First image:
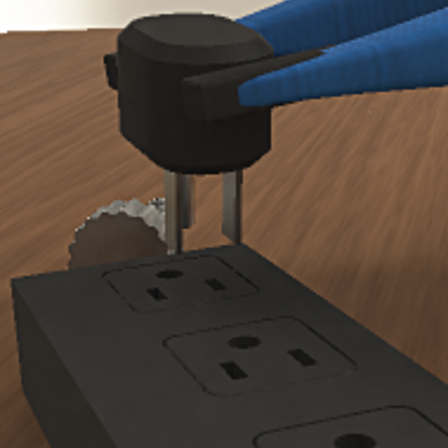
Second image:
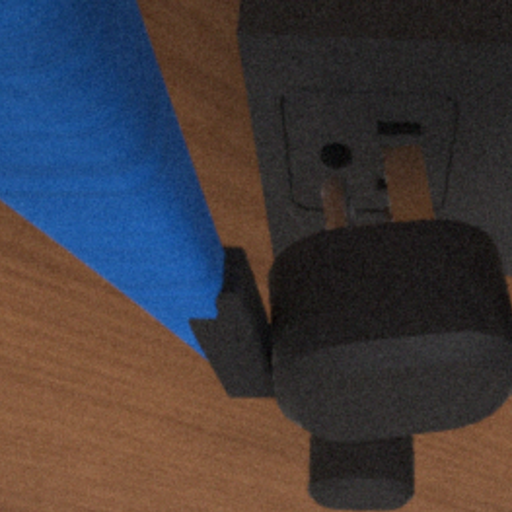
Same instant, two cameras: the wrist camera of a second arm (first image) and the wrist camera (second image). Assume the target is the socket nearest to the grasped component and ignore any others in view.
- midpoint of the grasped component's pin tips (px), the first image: (193, 235)
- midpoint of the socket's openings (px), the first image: (178, 282)
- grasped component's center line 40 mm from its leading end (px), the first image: (193, 44)
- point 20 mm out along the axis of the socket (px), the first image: (172, 189)
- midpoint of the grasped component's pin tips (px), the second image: (370, 181)
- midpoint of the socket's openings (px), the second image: (369, 157)
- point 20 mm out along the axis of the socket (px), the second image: (369, 246)
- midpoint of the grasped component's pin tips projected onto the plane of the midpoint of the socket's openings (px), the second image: (370, 139)
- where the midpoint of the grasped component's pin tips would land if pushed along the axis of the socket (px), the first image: (196, 279)

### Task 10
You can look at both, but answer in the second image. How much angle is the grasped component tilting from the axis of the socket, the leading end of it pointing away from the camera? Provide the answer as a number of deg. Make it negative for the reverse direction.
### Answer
1

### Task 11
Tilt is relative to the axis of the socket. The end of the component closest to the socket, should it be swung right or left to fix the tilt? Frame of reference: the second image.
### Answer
It should be swung right.

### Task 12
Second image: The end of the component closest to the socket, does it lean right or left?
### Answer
It leans left.

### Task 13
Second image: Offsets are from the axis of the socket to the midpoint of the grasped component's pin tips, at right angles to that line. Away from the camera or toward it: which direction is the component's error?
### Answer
Toward the camera.

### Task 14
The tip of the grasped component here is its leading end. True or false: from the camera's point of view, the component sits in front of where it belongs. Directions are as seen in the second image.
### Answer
True

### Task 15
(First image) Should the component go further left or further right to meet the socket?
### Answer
left
